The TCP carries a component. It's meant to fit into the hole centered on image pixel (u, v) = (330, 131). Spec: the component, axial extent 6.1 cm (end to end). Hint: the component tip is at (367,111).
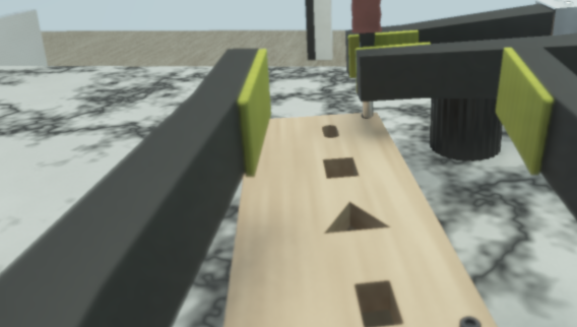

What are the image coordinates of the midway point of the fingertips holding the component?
(352,64)
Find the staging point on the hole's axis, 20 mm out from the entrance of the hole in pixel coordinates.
(328,80)
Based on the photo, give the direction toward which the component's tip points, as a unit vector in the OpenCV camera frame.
[0.03, 0.92, 0.38]
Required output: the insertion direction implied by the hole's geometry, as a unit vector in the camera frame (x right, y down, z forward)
[0.02, 0.96, 0.29]
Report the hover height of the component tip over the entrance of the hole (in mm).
4.6 mm
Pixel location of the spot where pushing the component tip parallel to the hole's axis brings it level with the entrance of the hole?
(367,122)
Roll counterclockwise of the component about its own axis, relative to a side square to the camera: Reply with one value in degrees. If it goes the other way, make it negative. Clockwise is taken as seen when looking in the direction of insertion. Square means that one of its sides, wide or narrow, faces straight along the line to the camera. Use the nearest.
3
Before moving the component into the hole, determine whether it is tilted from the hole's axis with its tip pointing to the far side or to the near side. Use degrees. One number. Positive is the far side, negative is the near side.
6
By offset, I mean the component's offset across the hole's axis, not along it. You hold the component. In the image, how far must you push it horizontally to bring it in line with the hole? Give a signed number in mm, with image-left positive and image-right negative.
+14.5 mm
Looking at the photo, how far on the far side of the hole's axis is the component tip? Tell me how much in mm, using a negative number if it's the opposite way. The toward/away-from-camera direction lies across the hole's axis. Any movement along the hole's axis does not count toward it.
8.2
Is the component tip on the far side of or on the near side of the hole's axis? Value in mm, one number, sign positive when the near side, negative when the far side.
-8.2
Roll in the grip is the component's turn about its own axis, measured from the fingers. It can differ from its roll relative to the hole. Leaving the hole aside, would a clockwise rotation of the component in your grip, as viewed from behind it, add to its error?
Yes
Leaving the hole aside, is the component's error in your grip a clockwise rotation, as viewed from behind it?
Yes
